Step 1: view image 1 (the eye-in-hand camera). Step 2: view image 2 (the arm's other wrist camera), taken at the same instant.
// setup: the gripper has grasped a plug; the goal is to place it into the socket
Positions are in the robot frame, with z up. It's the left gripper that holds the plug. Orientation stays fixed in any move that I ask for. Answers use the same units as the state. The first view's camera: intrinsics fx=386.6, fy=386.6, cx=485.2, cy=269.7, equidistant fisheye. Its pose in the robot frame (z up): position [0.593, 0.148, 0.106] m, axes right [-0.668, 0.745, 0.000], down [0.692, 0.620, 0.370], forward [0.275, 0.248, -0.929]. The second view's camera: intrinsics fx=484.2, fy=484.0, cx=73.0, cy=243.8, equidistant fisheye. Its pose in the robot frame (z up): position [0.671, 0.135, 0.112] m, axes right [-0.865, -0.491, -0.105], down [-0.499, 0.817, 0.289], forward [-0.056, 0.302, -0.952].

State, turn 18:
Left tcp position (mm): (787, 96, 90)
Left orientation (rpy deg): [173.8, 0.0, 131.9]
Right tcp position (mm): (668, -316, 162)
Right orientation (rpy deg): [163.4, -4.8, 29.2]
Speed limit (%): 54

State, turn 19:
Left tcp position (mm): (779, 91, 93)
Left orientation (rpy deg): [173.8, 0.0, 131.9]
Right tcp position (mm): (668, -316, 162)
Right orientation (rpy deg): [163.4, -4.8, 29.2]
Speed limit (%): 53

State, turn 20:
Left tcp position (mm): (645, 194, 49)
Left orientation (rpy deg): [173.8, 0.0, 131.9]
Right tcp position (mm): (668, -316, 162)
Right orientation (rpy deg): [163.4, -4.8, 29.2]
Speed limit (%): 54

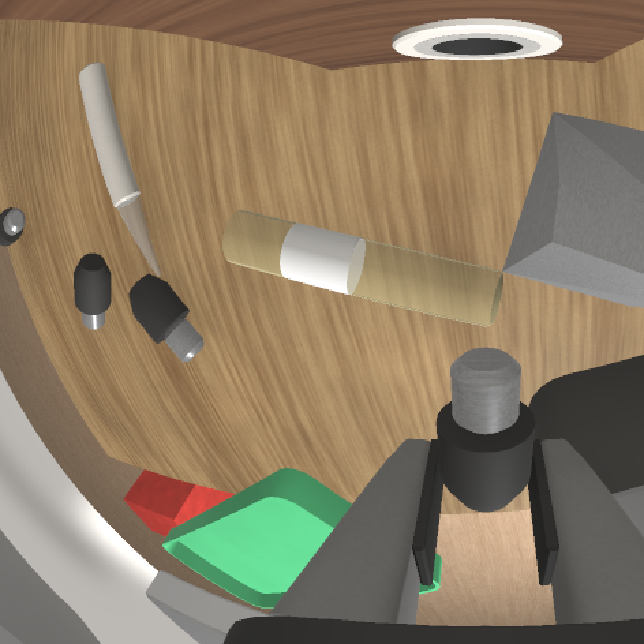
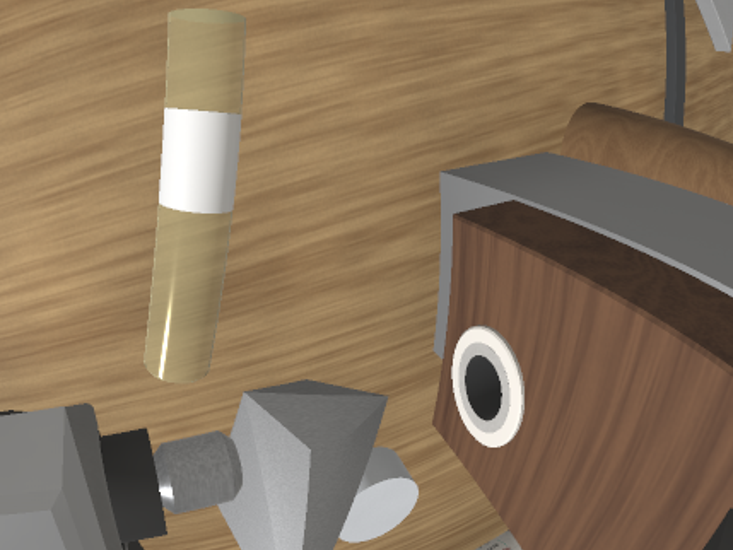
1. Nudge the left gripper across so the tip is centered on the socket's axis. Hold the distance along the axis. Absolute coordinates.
(646, 193, 49)
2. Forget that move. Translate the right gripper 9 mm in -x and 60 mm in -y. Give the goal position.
(659, -376, 162)
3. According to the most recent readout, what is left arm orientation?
[173.8, 0.0, 131.9]
